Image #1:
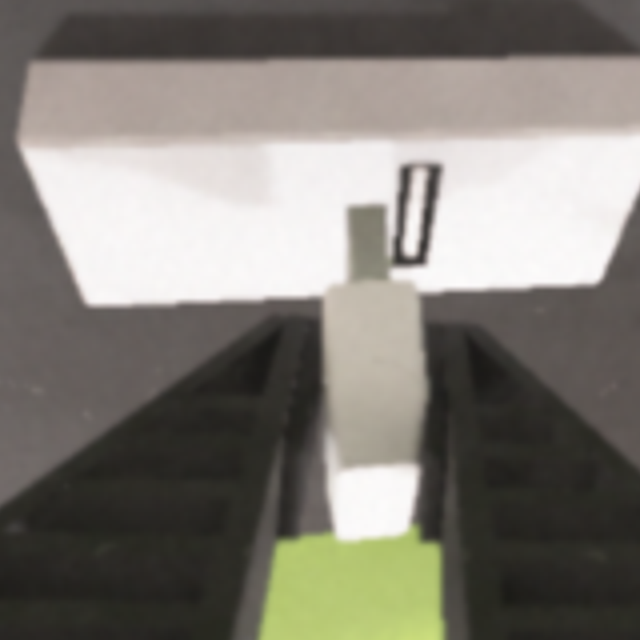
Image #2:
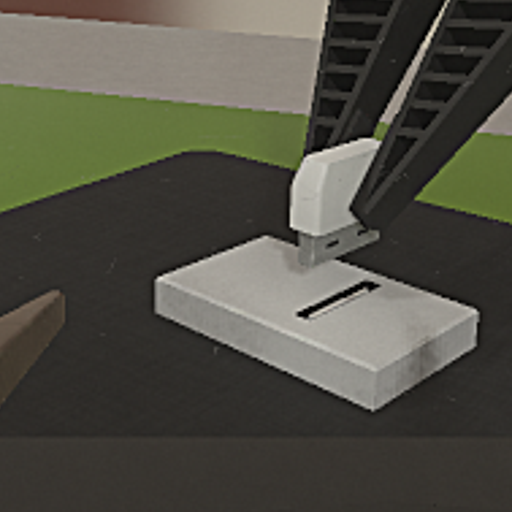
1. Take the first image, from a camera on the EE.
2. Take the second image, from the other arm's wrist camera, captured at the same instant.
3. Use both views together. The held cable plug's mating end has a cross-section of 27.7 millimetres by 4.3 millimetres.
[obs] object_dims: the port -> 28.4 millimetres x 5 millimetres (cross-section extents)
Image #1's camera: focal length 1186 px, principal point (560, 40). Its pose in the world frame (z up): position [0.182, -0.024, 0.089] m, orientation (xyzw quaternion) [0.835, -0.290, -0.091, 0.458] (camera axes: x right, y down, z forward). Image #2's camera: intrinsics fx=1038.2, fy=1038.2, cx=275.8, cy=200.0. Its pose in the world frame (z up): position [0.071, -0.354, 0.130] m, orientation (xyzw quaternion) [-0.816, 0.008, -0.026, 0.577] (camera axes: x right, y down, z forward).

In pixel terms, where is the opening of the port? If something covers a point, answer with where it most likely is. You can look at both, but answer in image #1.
(415, 220)
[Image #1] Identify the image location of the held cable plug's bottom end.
(363, 260)
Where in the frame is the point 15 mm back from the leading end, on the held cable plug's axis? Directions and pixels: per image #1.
(370, 392)
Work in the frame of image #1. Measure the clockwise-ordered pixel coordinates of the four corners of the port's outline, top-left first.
(399, 163), (444, 162), (428, 268), (389, 269)
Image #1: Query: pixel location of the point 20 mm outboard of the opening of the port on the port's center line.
(423, 381)
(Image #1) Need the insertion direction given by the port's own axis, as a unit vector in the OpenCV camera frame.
[-0.11, -0.82, 0.56]
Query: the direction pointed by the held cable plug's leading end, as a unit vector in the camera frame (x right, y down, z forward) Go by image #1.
[-0.14, -0.82, 0.56]
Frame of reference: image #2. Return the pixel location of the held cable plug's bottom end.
(339, 250)
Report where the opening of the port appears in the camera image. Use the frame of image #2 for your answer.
(339, 299)
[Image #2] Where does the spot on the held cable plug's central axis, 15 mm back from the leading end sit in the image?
(344, 194)
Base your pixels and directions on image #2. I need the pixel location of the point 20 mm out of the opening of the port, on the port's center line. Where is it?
(343, 222)
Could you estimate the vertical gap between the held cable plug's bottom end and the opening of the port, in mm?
8.5
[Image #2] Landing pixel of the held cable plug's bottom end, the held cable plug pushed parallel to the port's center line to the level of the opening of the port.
(337, 282)
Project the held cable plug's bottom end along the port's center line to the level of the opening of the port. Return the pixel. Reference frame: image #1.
(362, 191)
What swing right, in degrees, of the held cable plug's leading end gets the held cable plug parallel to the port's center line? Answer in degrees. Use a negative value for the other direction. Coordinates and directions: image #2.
1.3
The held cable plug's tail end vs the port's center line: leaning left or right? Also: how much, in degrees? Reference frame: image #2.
1.3° right
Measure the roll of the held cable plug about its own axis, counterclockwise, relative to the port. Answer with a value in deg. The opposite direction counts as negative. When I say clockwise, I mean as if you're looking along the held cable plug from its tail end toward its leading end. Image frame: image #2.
0.0
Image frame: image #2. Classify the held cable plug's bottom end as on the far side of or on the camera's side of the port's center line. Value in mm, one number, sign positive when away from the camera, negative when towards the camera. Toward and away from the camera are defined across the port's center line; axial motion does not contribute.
10.1
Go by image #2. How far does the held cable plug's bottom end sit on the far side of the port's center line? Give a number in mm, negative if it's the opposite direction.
10.1
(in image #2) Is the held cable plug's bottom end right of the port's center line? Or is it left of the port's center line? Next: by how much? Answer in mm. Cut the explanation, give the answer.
0.6 mm left
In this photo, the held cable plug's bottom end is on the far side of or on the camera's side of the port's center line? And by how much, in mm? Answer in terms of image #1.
8.1 mm to the camera's side
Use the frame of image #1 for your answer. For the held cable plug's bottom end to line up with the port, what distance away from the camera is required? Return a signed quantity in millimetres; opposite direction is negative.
8.1
